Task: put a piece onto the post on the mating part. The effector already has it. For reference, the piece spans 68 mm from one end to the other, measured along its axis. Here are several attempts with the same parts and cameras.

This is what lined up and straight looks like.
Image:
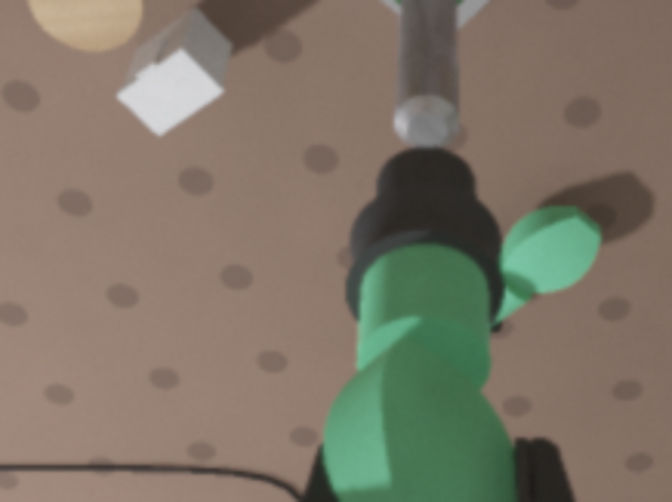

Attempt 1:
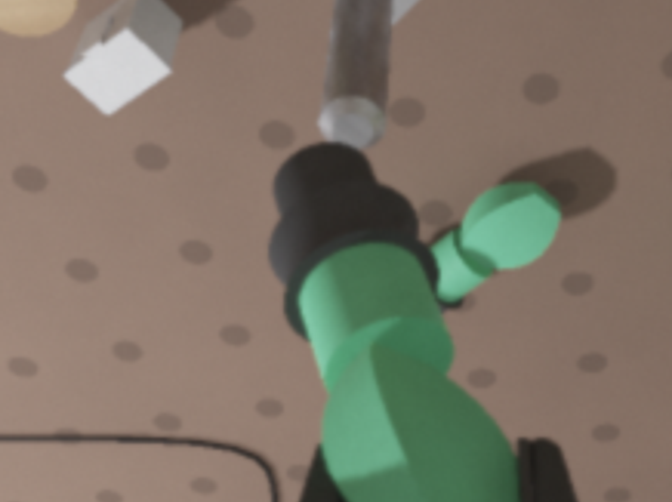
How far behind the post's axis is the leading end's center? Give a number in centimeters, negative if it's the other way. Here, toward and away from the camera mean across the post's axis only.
-0.05
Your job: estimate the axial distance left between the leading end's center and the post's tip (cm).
1.40

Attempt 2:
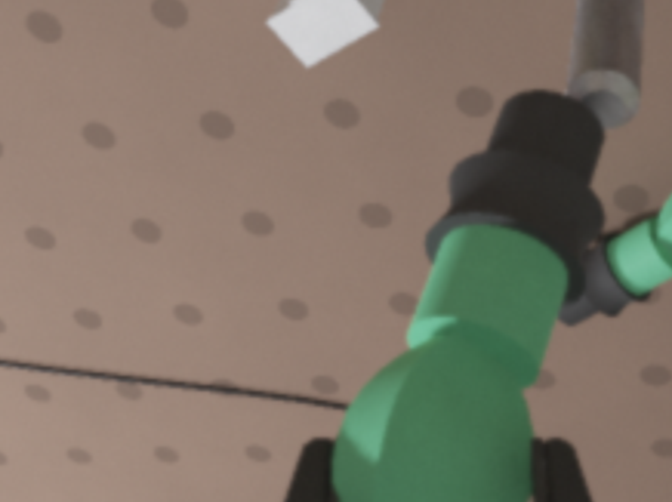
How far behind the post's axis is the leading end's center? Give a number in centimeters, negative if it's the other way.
0.03
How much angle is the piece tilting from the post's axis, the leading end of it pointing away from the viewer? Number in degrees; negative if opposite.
-13
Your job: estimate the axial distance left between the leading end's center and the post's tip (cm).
0.46

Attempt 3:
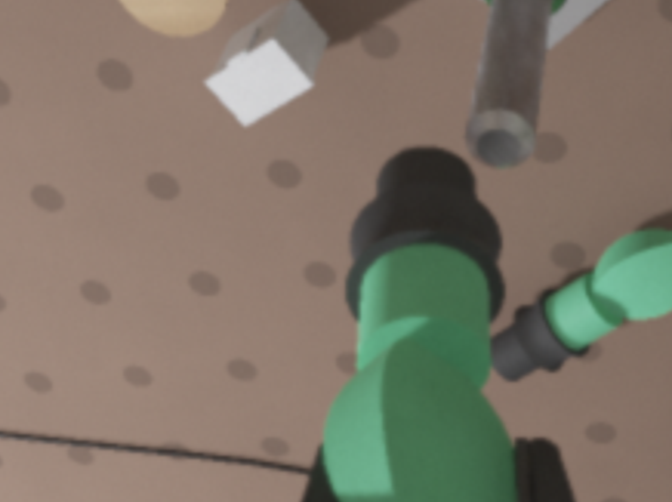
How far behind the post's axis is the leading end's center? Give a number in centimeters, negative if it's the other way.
0.77
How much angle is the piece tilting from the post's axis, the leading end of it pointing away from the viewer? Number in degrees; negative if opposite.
1
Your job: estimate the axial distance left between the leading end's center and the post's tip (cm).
0.28
